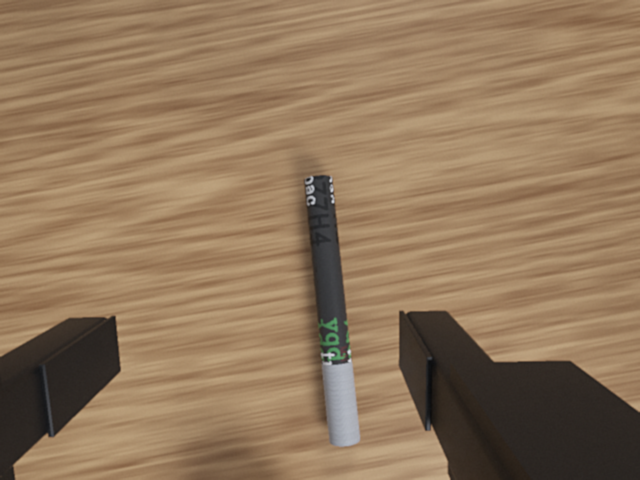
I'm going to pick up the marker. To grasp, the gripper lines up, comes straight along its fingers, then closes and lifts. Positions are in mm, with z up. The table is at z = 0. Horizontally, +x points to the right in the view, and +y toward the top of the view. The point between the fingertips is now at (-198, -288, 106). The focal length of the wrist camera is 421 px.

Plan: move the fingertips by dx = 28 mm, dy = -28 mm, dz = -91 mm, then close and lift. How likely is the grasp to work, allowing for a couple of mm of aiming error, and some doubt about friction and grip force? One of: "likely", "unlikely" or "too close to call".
too close to call

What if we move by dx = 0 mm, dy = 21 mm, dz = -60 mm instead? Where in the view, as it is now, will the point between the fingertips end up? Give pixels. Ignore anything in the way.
(279, 275)

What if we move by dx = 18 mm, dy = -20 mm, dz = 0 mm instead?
(318, 409)

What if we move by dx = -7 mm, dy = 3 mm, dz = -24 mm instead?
(249, 324)

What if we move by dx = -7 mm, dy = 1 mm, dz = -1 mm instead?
(235, 337)

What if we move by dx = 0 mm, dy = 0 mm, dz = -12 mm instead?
(263, 336)

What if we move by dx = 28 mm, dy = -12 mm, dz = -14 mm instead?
(348, 372)

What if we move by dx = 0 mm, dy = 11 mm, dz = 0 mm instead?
(259, 304)

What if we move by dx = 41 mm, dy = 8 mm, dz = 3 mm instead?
(393, 316)
